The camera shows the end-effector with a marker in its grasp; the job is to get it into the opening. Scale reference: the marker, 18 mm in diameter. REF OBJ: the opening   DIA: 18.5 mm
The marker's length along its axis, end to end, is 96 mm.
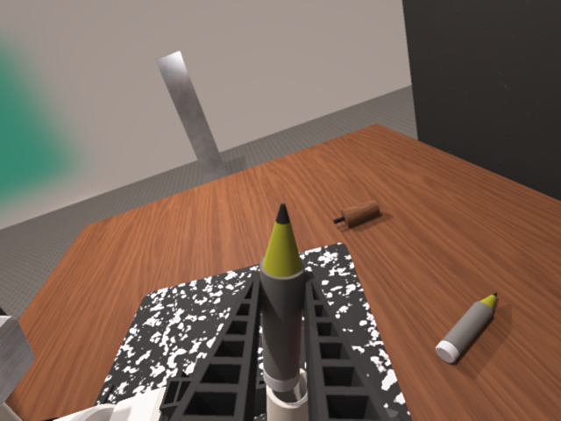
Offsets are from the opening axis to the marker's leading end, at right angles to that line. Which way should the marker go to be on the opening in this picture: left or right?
right

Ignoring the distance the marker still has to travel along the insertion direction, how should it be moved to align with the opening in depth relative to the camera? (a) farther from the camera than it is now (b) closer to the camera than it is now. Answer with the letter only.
a

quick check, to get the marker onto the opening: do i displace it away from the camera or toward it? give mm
away from the camera, 3.4 mm
